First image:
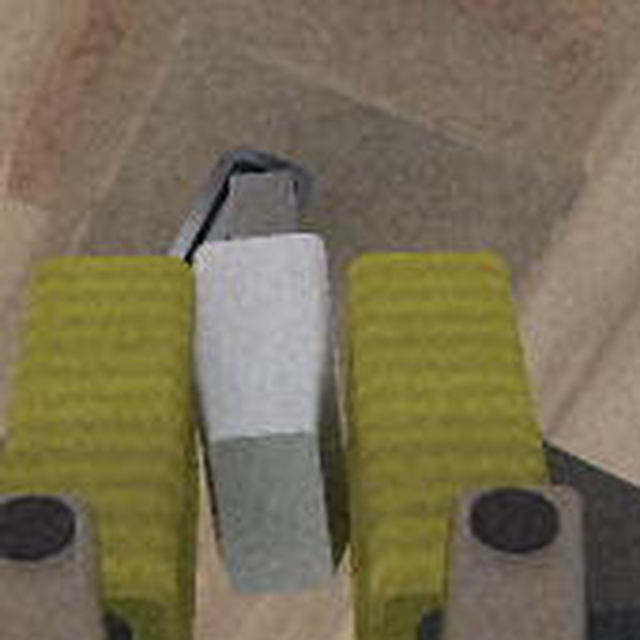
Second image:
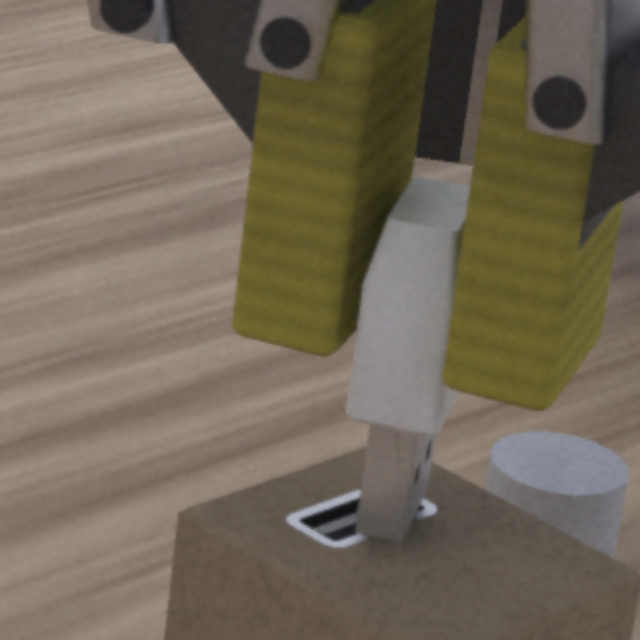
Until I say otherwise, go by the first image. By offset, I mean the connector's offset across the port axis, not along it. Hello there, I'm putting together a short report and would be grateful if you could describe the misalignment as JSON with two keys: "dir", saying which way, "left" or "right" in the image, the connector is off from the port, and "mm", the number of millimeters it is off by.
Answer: {"dir": "right", "mm": 3}

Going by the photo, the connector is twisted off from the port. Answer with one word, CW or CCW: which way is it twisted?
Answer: CCW

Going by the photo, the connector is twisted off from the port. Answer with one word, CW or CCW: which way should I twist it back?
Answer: CW

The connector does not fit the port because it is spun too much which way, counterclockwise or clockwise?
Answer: counterclockwise

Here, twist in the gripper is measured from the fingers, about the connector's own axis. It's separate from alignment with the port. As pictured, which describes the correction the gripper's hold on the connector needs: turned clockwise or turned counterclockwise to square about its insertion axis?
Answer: It needs to be turned clockwise.

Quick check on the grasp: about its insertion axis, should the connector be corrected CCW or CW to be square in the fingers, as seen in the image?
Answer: CW

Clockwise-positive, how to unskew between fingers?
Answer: +6°
